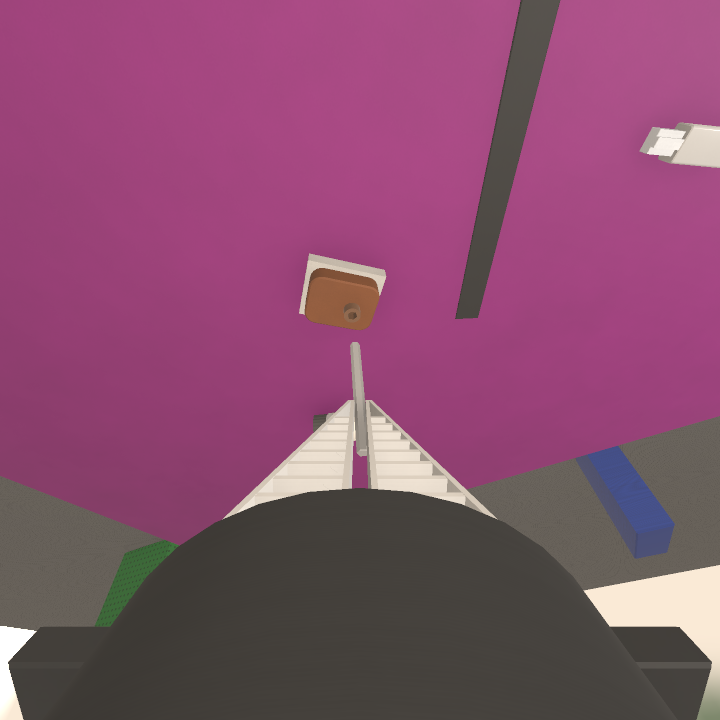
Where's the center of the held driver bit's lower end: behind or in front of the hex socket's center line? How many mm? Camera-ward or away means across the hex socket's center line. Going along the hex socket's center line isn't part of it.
0.9 mm in front
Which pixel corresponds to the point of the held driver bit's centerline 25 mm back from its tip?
(357, 374)
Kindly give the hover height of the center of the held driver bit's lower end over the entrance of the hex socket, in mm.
31.1
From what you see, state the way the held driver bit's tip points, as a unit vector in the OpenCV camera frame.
[-0.06, -0.67, 0.74]
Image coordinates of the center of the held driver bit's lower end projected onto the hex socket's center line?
(354, 346)
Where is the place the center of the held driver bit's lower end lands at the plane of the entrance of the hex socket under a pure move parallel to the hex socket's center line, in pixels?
(352, 314)
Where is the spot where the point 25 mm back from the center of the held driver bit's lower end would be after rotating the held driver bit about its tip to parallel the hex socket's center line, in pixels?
(357, 374)
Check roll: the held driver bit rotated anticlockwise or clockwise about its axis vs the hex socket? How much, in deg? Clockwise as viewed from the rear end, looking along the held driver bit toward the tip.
Hard to tell from this view: probably between 13 degrees clockwise and 20 degrees anticlockwise. A closer look or another angle would help.
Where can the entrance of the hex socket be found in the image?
(352, 315)
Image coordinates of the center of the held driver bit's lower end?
(354, 344)
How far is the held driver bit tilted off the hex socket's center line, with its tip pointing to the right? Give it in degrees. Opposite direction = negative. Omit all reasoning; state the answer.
0
